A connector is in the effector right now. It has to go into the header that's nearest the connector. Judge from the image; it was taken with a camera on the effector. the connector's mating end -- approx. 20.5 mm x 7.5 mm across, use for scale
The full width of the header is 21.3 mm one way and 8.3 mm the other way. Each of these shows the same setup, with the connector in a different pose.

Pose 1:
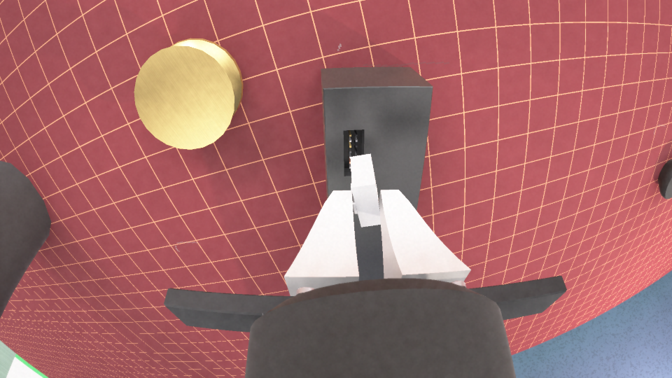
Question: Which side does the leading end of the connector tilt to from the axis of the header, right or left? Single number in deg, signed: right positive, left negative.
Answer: 6
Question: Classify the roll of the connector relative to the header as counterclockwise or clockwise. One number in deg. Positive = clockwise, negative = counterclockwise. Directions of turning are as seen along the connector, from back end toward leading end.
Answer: -11
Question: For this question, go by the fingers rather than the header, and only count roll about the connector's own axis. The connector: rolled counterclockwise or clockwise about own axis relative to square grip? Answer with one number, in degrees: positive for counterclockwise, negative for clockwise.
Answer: 11
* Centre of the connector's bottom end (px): [364, 174]
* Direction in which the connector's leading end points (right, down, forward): [-0.01, -0.71, 0.70]

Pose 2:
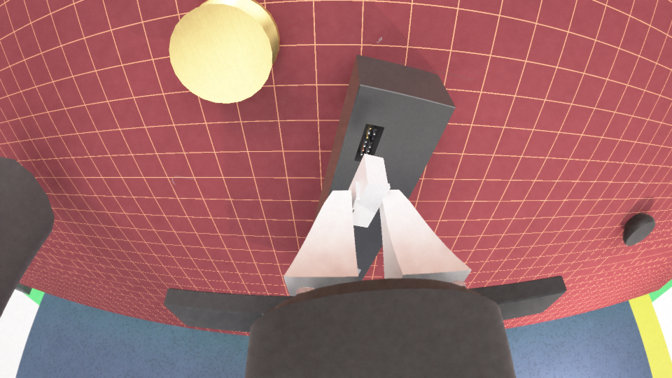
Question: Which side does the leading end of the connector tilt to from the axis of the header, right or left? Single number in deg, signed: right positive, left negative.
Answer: -1
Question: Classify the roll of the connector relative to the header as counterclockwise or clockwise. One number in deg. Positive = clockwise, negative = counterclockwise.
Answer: 4
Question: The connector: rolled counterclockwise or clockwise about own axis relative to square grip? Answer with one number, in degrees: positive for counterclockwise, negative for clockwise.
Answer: -17
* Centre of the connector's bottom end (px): [364, 175]
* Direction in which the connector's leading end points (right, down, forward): [-0.01, -0.69, 0.72]

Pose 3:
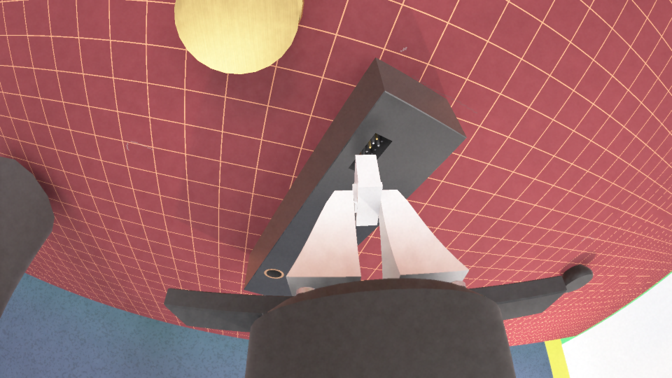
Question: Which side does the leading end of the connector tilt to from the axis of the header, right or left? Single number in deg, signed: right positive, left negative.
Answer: -1
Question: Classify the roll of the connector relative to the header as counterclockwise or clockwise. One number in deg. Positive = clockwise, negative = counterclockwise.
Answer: -30
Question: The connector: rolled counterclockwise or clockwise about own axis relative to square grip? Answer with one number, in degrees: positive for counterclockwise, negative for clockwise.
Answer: 0
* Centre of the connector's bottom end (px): [364, 173]
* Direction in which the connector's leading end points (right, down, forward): [-0.04, -0.74, 0.67]

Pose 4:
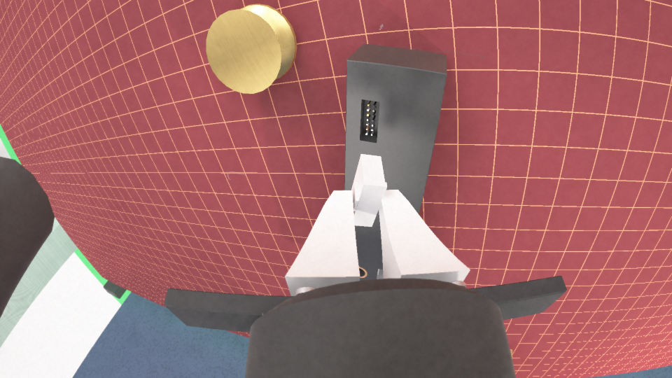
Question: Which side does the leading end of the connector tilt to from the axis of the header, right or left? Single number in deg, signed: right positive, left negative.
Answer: -19
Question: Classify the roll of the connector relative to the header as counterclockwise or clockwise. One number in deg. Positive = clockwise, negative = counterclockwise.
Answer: 10
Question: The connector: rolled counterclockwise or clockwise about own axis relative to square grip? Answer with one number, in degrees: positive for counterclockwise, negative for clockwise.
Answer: -10
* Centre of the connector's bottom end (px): [365, 174]
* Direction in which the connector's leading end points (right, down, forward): [-0.01, -0.71, 0.70]

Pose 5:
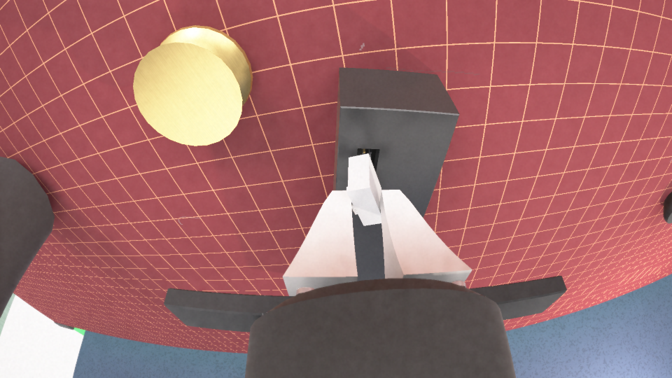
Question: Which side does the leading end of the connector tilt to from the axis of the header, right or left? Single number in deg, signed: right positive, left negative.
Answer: 3
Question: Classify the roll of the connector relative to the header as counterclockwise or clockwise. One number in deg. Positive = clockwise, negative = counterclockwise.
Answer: -21
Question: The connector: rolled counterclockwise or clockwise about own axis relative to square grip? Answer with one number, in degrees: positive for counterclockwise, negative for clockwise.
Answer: 18
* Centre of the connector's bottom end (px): [365, 172]
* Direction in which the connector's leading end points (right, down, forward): [0.04, -0.77, 0.64]

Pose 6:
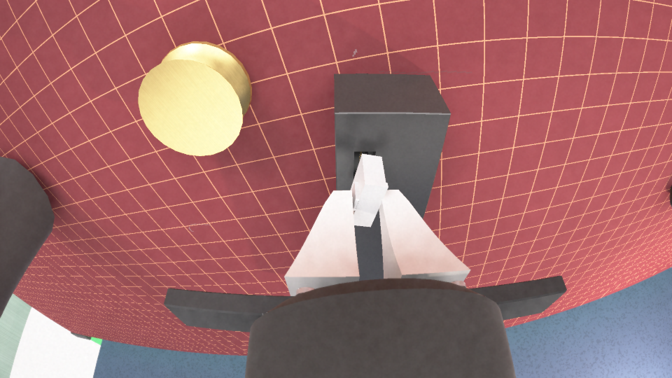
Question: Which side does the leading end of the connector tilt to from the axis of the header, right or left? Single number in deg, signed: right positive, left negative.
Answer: 0
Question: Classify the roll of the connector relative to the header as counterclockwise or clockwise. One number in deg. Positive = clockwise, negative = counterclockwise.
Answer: 12
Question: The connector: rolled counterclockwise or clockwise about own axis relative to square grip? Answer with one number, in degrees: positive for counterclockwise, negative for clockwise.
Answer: -12
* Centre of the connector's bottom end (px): [364, 174]
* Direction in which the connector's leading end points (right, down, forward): [-0.01, -0.71, 0.70]

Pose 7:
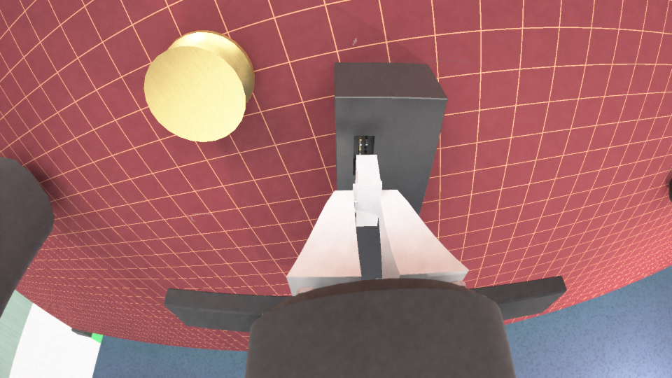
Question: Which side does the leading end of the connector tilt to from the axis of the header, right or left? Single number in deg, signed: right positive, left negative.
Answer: 0
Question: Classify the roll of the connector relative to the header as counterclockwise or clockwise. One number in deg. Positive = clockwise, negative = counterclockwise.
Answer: 0
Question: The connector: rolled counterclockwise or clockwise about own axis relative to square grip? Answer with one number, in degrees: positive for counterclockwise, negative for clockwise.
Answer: 0
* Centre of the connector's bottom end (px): [365, 174]
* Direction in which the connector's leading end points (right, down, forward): [-0.01, -0.71, 0.70]

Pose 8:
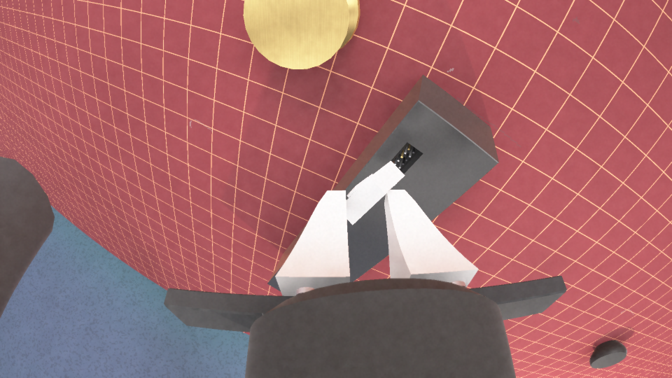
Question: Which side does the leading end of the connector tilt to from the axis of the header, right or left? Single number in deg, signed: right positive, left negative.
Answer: 20
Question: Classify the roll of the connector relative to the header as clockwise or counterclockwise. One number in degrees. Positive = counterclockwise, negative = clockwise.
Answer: -1
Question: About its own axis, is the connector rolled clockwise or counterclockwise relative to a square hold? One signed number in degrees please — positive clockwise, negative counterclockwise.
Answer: 35
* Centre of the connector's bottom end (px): [383, 183]
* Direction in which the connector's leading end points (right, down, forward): [0.58, -0.41, 0.70]
